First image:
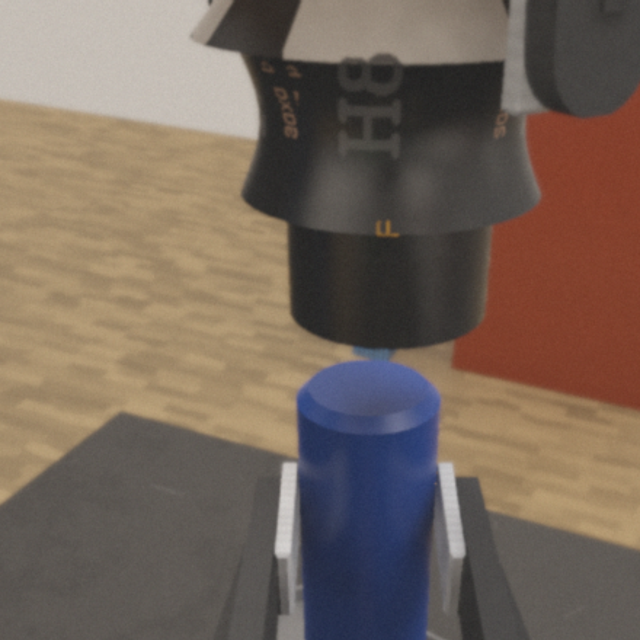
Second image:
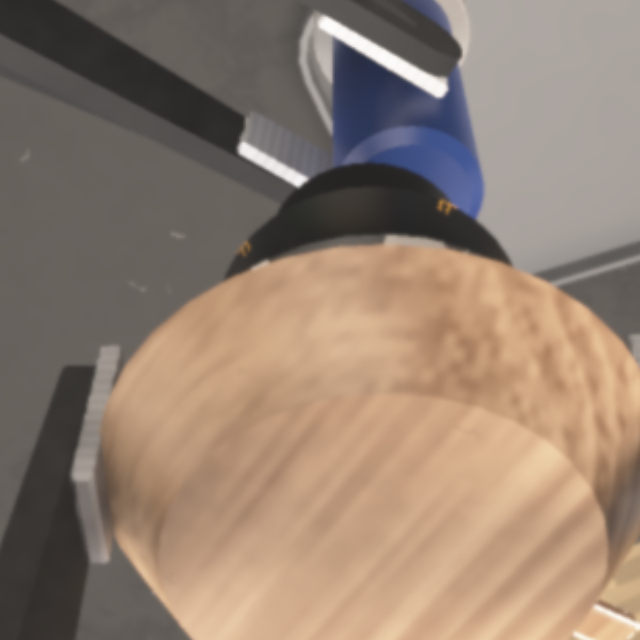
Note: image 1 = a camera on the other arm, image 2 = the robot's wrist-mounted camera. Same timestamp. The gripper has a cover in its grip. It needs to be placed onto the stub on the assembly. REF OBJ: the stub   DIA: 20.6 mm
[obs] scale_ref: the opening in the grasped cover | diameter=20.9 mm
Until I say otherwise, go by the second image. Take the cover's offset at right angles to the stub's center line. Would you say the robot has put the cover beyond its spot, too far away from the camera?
No
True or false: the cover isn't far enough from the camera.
True
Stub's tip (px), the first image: (368, 386)
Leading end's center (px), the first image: (386, 309)
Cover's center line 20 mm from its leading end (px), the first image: (390, 147)
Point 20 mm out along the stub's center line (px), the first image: (370, 249)
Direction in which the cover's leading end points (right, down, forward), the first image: [0.00, 0.86, 0.51]
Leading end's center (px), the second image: (366, 247)
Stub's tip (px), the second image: (409, 200)
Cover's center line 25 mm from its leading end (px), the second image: (372, 370)
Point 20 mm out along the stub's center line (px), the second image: (418, 282)
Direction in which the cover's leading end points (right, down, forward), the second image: [0.01, -0.56, 0.83]
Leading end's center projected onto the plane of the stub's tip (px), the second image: (363, 191)
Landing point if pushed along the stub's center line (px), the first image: (384, 407)
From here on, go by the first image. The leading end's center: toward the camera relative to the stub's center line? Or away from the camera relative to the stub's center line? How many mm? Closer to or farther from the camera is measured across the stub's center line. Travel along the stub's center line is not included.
Toward, 6 mm
